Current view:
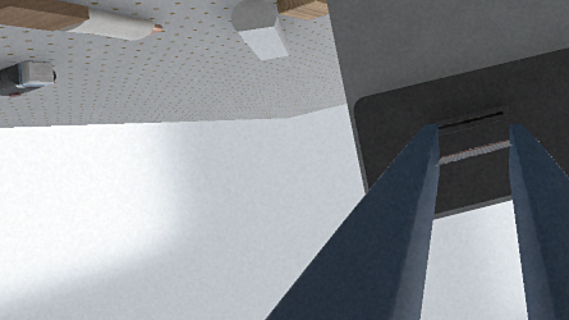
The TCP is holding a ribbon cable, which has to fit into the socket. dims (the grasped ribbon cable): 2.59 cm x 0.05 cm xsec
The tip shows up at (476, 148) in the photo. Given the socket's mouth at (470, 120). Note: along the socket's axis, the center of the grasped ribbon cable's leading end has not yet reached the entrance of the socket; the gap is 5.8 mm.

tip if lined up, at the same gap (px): (470, 120)
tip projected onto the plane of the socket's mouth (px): (476, 147)
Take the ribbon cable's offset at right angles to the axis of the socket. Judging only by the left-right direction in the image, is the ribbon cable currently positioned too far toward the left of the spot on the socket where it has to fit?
No
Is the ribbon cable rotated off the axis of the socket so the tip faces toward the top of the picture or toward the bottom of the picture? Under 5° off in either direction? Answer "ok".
ok
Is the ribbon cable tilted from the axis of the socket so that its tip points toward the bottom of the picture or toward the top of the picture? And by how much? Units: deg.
down, 1°
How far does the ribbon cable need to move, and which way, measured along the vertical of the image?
10.2 mm toward the top
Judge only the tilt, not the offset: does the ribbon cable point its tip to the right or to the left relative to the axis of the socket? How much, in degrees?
left, 1°
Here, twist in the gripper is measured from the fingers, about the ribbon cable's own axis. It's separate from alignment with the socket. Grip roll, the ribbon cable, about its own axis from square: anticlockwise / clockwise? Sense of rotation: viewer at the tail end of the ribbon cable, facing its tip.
anticlockwise
